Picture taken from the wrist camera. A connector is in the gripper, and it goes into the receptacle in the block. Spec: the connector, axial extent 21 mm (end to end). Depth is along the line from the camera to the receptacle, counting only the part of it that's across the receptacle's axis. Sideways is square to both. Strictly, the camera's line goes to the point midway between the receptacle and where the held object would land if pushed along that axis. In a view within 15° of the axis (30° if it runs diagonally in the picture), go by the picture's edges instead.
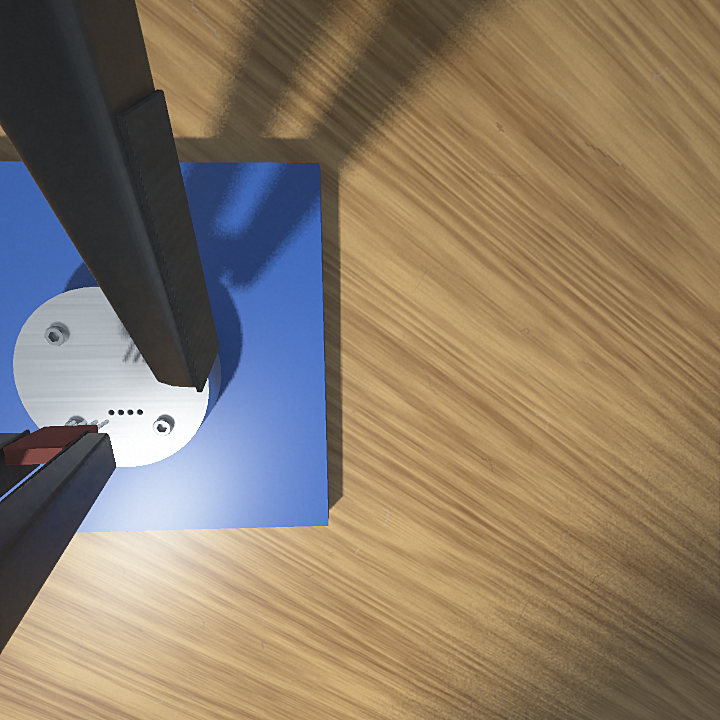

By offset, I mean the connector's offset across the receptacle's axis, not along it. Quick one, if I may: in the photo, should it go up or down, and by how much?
Down, 3.4 mm

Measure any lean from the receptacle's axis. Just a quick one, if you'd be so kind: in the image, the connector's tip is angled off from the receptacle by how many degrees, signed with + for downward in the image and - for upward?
+3°

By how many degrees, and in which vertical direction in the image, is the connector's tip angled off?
3° down

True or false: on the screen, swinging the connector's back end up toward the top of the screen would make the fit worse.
True

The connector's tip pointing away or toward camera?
away

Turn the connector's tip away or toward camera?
toward
